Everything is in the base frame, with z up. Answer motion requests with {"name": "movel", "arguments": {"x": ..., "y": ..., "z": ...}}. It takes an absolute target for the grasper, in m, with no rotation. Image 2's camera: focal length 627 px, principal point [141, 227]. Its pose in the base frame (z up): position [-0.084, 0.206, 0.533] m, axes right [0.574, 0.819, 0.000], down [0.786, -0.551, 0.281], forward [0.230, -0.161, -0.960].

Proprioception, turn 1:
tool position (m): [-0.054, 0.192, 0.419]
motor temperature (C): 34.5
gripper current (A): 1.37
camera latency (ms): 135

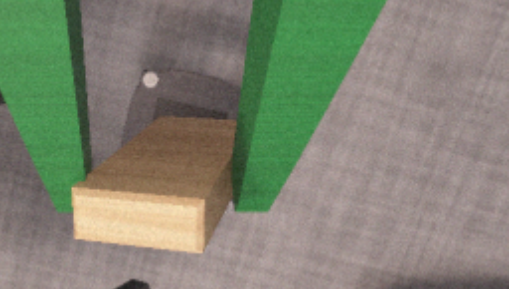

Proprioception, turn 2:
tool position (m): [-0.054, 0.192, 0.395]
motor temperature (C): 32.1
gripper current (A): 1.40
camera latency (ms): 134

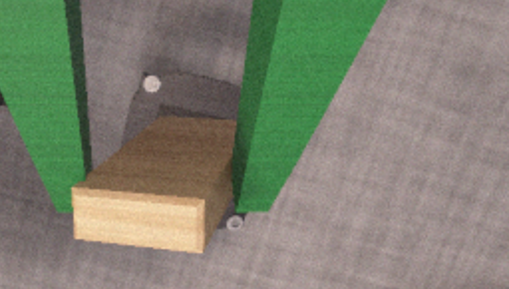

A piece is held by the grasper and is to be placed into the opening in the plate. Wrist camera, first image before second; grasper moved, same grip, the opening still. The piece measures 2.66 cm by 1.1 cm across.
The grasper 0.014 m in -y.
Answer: {"name": "movel", "arguments": {"x": -0.054, "y": 0.178, "z": 0.395}}
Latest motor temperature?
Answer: 32.1 C
